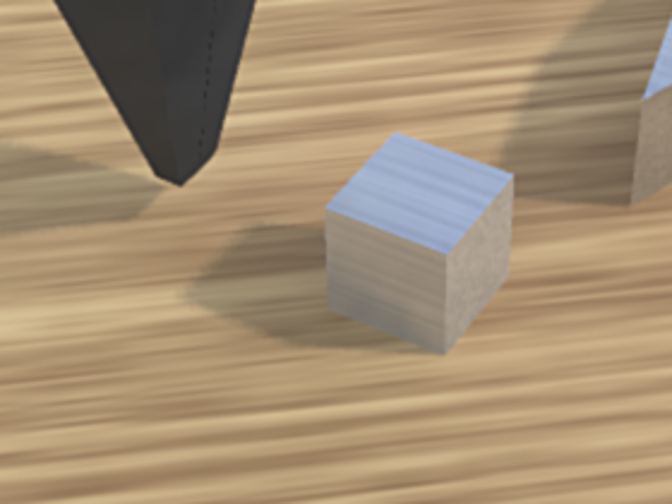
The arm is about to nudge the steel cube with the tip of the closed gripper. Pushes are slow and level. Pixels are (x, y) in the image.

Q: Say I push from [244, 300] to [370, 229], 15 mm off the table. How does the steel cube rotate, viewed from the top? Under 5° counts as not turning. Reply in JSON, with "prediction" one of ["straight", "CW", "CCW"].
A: {"prediction": "CW"}
